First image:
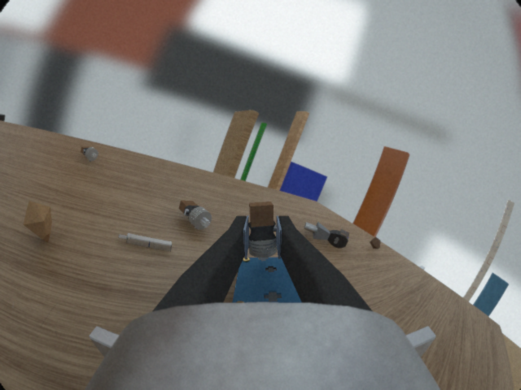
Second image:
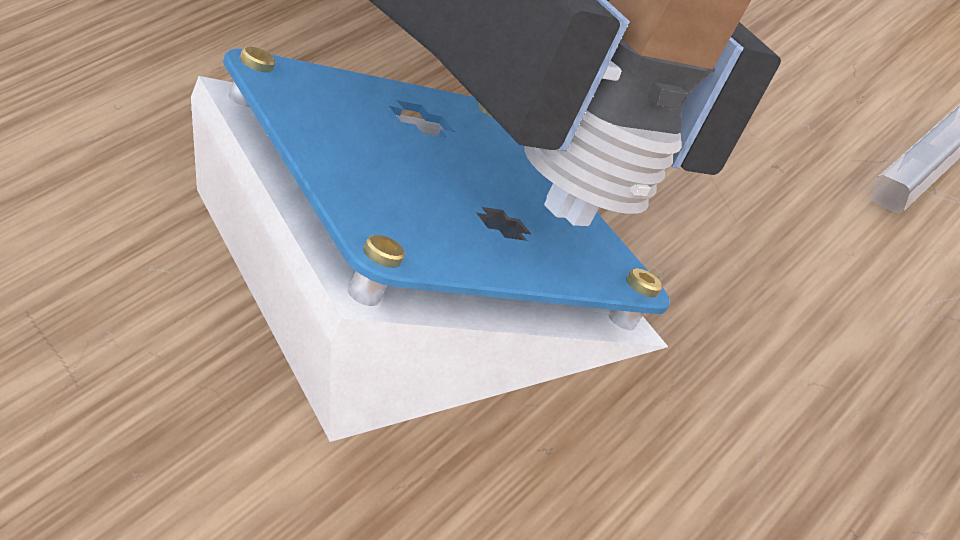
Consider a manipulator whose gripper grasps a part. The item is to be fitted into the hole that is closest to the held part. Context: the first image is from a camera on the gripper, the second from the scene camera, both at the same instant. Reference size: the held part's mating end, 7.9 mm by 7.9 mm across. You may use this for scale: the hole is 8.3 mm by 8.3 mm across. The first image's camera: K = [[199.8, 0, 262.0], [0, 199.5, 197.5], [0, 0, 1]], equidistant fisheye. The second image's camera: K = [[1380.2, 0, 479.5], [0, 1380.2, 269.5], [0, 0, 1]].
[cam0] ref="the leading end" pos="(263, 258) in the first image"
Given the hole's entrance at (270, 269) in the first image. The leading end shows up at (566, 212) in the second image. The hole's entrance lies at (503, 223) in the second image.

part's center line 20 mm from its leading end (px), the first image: (262, 236)
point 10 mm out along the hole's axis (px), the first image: (270, 258)
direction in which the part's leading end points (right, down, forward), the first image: [0.04, 0.97, 0.23]
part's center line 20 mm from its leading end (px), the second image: (623, 106)
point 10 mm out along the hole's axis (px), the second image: (530, 172)
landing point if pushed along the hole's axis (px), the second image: (548, 247)
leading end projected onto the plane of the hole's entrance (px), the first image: (263, 265)

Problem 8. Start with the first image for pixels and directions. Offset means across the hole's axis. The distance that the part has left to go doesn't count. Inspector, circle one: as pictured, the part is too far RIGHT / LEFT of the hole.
Left

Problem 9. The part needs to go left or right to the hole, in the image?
Right

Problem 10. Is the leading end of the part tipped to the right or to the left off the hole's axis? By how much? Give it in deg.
0 degrees

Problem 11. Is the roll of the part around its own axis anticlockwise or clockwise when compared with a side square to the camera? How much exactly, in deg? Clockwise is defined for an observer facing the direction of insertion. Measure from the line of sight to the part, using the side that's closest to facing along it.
Unclear from this view: somewhere between 1 degree anticlockwise and 45 degrees anticlockwise. I'd look again from closer, or from another side.

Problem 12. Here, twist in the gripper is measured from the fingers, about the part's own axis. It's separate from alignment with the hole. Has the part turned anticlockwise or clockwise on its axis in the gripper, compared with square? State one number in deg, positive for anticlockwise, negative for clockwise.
+8

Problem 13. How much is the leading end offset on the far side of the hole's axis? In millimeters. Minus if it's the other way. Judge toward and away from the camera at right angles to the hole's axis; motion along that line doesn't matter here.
+6

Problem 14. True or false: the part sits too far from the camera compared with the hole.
True

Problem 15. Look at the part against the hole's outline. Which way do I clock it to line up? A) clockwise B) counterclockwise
A

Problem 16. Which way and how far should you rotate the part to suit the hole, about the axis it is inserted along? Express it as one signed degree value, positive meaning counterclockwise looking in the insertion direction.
-8°

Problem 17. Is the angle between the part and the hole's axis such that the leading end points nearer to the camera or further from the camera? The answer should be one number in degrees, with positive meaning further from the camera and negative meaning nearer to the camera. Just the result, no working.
0
